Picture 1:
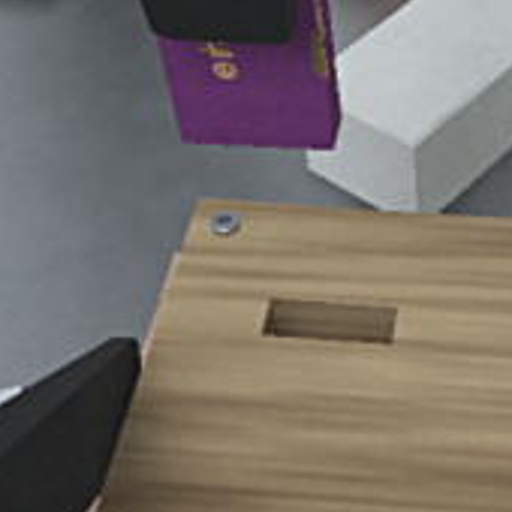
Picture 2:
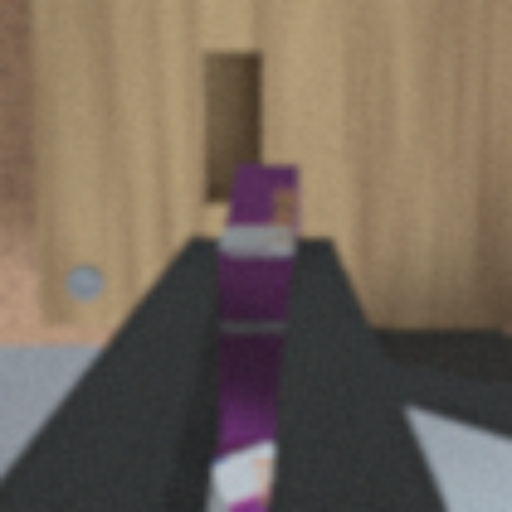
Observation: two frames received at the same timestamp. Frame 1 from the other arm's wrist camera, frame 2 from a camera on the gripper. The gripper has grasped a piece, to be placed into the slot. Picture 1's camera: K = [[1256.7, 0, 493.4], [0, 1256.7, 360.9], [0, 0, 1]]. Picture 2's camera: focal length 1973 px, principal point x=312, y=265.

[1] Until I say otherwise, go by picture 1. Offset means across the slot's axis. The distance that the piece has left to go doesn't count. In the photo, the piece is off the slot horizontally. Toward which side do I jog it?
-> The right side
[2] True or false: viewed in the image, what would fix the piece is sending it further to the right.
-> True
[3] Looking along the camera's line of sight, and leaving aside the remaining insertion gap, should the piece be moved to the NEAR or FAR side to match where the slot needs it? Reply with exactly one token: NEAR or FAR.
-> FAR
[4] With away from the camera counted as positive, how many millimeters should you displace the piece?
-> 4 mm
